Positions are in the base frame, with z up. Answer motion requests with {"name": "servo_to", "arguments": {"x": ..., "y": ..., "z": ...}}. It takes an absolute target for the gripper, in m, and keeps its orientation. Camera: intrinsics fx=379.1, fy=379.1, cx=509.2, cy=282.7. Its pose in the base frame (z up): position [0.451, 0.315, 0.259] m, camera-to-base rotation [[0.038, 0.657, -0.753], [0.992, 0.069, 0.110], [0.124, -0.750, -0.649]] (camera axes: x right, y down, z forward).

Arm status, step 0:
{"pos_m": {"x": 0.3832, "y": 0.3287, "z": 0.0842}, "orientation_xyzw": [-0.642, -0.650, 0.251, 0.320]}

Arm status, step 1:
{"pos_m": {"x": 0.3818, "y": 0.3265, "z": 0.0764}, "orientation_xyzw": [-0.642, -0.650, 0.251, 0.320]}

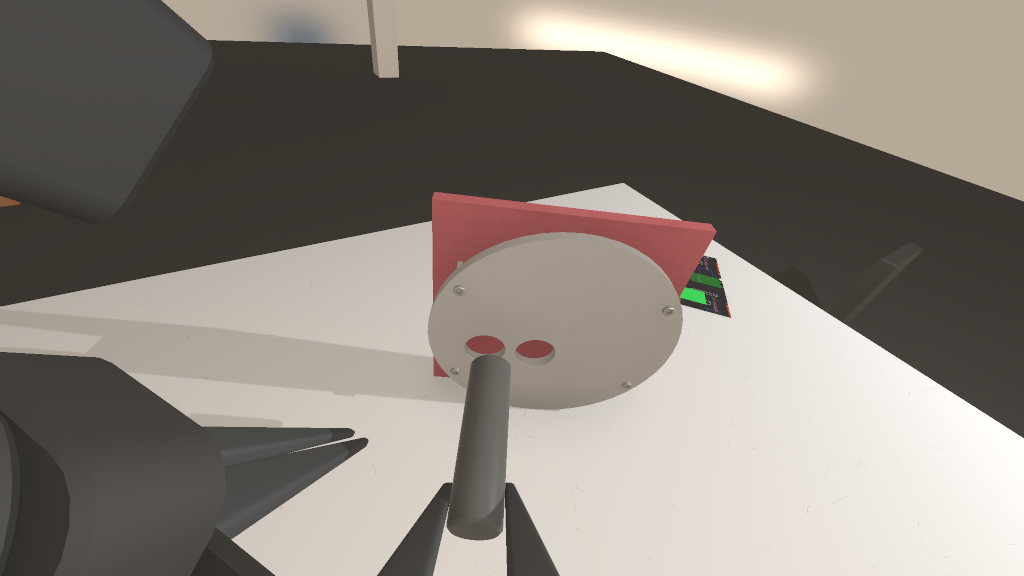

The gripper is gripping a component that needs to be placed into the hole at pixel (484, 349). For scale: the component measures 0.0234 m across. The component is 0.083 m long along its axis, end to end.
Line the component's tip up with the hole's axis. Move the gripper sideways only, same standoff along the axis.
{"name": "servo_to", "arguments": {"x": 0.3816, "y": 0.3227, "z": 0.0629}}
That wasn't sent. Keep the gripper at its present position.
{"name": "servo_to", "arguments": {"x": 0.3818, "y": 0.3265, "z": 0.0764}}
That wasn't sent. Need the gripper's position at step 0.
{"x": 0.3832, "y": 0.3287, "z": 0.0842}
